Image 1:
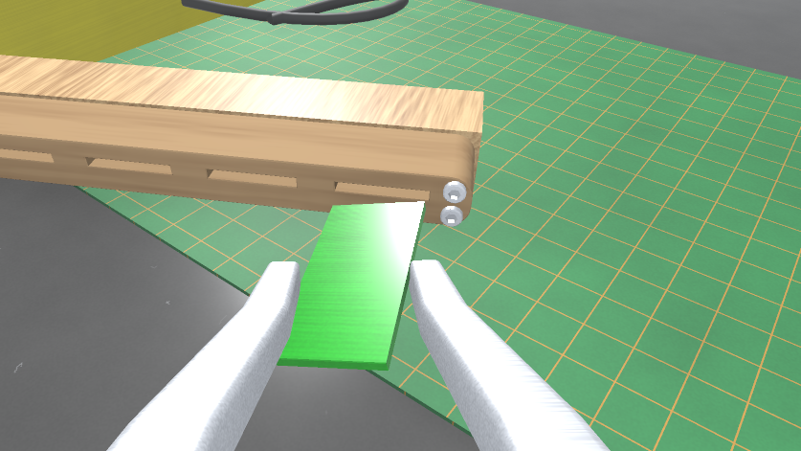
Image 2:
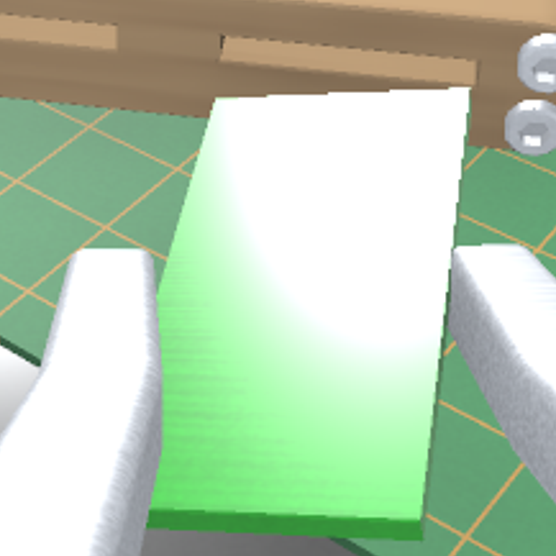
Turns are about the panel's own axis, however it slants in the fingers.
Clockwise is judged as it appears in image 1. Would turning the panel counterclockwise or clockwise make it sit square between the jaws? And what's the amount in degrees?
13 degrees clockwise

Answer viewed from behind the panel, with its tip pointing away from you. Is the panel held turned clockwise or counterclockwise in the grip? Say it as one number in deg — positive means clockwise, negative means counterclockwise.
-13

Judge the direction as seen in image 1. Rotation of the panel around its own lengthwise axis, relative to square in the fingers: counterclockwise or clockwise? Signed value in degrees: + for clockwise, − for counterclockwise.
-13

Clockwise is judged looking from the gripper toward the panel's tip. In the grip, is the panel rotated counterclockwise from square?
yes
